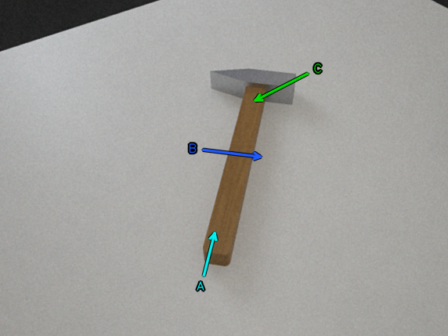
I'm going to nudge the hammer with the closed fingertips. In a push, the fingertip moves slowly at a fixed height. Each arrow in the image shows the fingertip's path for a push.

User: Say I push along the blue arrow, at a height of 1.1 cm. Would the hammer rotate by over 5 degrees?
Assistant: Yes.
